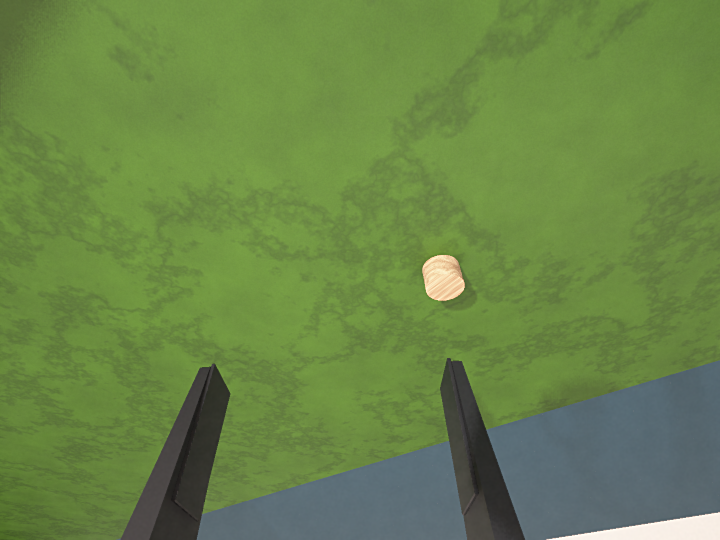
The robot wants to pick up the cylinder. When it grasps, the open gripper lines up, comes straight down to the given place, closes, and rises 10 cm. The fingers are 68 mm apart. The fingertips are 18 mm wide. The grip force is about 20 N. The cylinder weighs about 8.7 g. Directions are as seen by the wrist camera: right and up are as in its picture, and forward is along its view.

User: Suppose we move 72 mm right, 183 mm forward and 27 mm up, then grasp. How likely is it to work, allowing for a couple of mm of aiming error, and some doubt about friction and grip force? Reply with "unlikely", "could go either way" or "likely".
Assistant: likely

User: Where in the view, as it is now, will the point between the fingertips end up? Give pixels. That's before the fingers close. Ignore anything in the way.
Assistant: [441, 277]

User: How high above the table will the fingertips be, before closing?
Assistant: 11 mm
